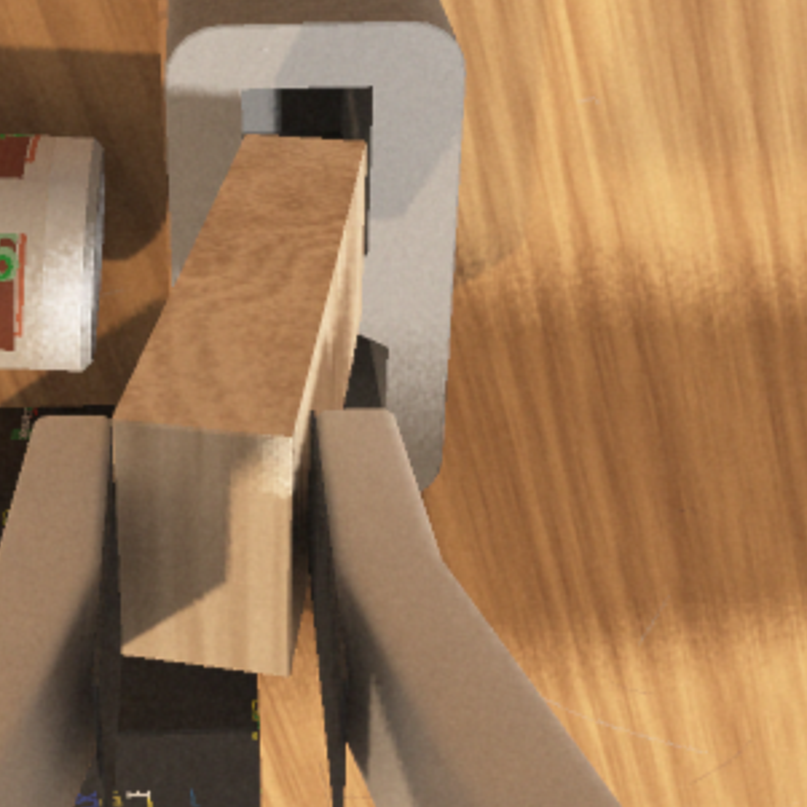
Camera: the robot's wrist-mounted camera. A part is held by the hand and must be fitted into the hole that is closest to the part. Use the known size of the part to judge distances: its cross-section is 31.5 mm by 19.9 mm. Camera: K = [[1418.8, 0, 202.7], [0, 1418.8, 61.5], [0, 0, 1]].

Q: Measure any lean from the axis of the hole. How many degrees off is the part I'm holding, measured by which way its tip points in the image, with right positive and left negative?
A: 11°
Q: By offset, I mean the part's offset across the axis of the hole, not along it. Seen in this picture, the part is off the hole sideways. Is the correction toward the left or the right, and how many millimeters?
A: Toward the right, 1.5 mm
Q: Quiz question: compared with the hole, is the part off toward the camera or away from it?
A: Away from it
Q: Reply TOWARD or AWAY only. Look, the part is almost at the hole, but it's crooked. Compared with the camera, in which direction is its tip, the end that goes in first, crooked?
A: AWAY
